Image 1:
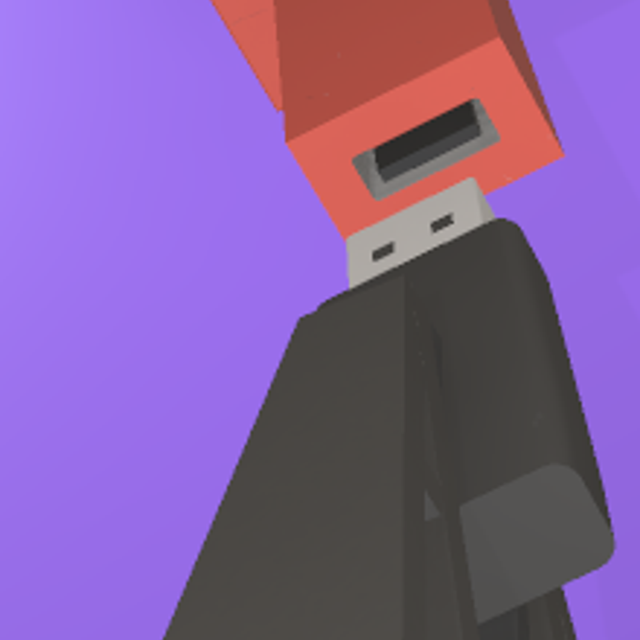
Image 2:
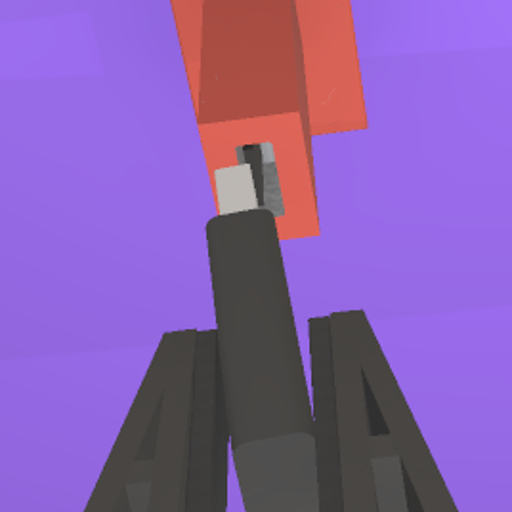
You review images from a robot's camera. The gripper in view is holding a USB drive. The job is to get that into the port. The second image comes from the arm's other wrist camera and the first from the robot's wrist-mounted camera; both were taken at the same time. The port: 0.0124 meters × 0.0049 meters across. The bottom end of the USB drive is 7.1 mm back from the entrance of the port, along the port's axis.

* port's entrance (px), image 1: [426, 149]
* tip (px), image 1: [420, 227]
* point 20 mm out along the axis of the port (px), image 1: [455, 278]
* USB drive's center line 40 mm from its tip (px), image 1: [461, 519]
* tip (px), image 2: [239, 203]
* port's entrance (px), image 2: [260, 181]
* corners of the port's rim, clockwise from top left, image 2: [234, 146], [271, 141], [285, 215], [249, 220]
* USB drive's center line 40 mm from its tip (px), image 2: [279, 461]
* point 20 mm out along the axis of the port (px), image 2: [263, 288]
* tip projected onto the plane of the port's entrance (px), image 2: [239, 168]
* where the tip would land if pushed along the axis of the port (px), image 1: [412, 184]
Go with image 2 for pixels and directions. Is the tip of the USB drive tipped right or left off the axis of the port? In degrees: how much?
left, 5°
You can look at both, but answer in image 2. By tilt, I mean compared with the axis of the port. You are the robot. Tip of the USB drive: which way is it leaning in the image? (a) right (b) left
b
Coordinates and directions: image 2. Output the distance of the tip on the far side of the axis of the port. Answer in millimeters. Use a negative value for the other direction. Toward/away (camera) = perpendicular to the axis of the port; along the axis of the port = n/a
-2.2
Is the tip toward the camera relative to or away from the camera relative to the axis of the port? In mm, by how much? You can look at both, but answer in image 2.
toward, 2.2 mm
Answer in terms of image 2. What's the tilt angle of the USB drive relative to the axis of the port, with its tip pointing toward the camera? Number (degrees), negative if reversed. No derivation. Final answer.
-1
